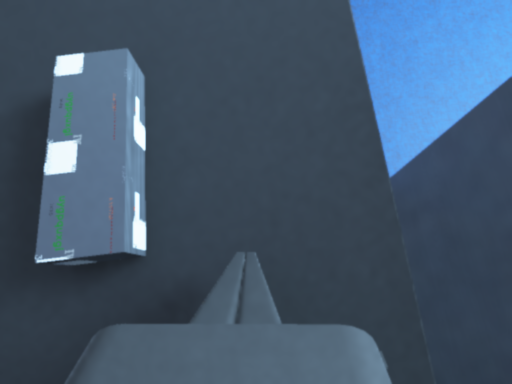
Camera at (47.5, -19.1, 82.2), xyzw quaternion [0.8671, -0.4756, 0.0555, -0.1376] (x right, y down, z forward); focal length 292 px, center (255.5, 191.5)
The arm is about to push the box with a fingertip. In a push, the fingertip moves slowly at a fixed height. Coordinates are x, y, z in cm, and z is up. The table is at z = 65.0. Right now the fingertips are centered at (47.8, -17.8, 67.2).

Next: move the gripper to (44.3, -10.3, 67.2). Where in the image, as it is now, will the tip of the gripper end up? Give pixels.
(90, 240)

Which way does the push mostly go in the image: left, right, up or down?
left

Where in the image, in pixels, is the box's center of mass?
(99, 153)

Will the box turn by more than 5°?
Yes

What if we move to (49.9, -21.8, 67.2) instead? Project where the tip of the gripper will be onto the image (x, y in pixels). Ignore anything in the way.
(338, 270)

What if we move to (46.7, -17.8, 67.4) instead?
(233, 281)

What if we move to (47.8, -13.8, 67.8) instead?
(180, 217)

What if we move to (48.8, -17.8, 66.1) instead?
(257, 246)
